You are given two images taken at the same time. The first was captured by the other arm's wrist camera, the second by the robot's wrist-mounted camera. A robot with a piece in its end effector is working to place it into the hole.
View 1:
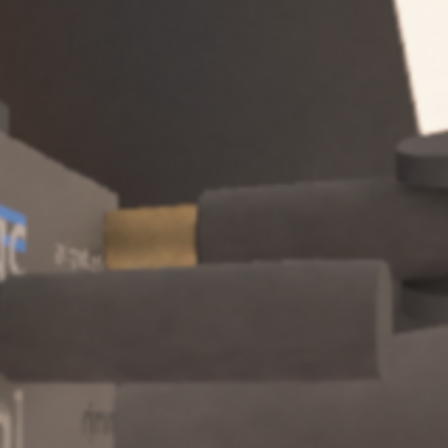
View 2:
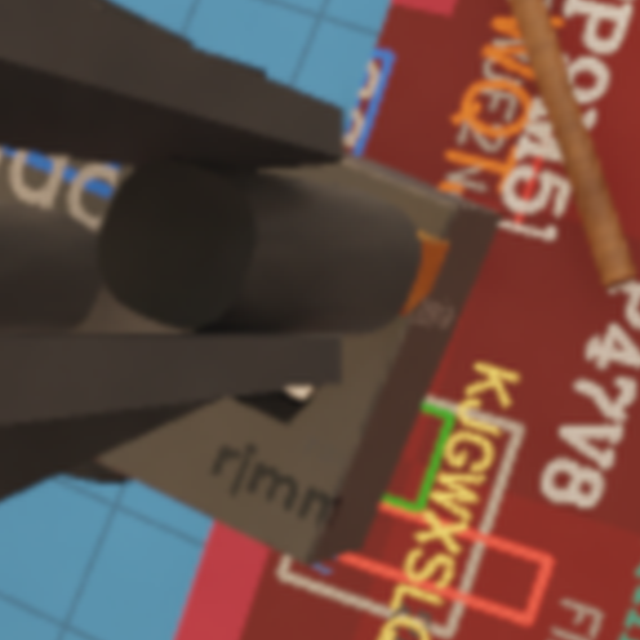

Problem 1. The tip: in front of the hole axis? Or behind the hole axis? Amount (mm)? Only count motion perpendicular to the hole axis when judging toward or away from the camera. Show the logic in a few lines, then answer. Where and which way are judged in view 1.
View 1: tip at x=113, y=244, hole at x=91, y=345
View 2: tip at x=394, y=265, hole at x=275, y=373
Let g be the gap along the axis, d the offset away from view 1's camera, and s the offset downward in view 1
s ≈ -12.6 mm
In view 1 it looks 2.9 mm out along the axis: 0.94 g + 0.33 d + 0.01 s = 2.9
In view 2 it looks -11.0 mm out along the axis: 0.35 g - 0.88 d + 0.31 s = -11.0
Solving: g = 0.3 mm, d = 8.2 mm
=> 8.2 mm behind

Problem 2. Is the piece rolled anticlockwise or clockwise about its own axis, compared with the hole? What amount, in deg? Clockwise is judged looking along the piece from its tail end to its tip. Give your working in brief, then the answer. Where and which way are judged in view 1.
Across its tip, its midline runs from x=113, y=272 to x=114, y=216
Matched to the hole, that would run from x=113, y=272 to x=114, y=216
So it's rolled about 0°
=> 0°
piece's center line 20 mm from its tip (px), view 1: x=272, y=235
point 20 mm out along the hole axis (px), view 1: x=255, y=342
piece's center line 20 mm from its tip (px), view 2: x=319, y=258
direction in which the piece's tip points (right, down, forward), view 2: [0.45, -0.06, 0.89]
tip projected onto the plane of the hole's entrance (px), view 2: x=396, y=265
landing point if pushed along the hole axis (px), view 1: x=110, y=244
